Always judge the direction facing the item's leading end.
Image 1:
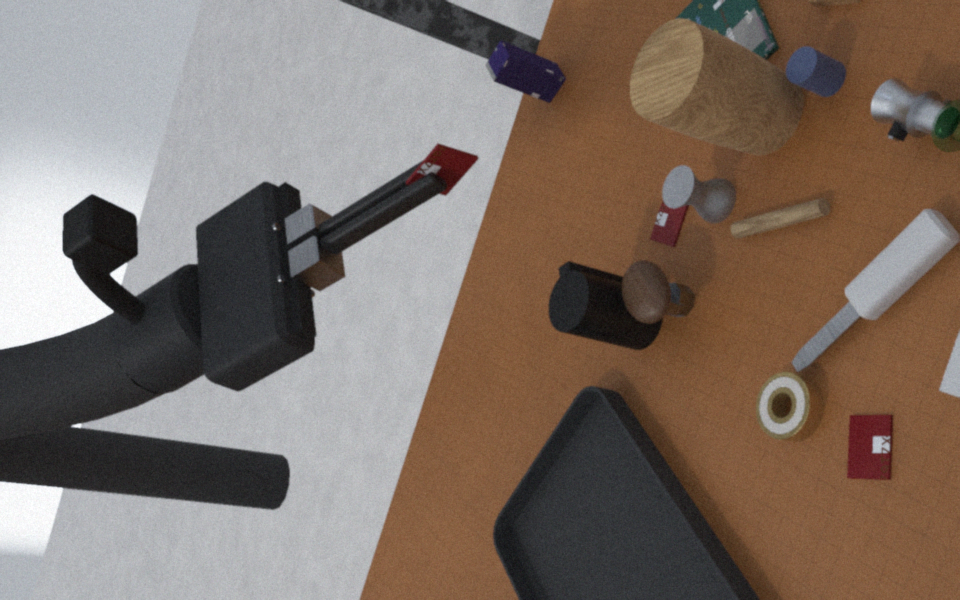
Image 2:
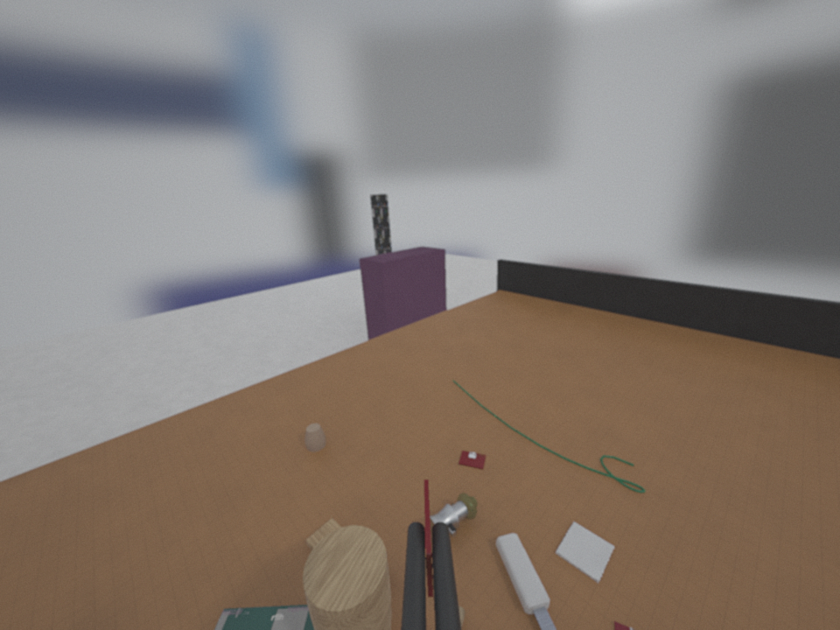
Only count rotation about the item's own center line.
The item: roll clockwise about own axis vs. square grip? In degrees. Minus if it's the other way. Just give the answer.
2.2
